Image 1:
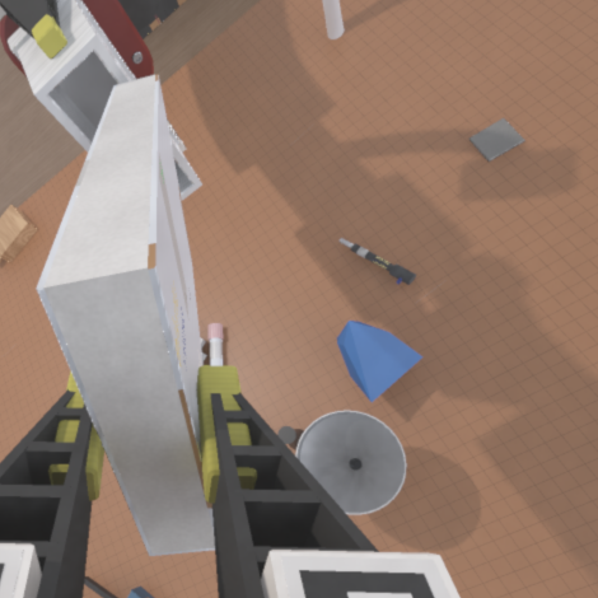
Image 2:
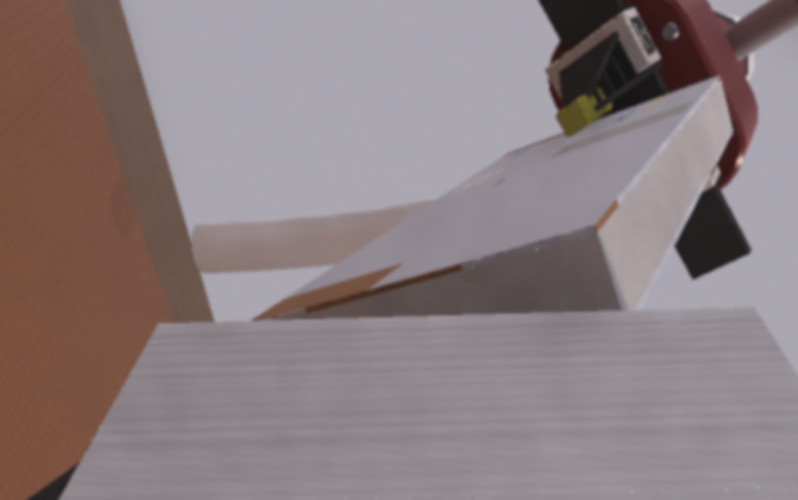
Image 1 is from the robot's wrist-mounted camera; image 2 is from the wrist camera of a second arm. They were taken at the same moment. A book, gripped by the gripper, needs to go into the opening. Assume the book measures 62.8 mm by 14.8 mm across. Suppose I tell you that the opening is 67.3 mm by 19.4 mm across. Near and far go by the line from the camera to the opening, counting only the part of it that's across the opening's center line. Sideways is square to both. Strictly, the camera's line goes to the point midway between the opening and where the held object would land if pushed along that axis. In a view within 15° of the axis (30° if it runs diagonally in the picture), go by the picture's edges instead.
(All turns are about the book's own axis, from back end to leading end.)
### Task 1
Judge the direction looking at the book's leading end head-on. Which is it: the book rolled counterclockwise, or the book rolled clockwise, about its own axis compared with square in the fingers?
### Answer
clockwise

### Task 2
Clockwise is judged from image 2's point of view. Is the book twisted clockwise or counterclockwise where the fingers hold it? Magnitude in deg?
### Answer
clockwise, 13°

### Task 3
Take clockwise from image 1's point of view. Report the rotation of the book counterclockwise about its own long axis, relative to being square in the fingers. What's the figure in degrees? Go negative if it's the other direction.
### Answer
13

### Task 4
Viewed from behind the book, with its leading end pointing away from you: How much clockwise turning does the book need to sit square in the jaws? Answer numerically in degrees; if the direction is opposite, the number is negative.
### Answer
13
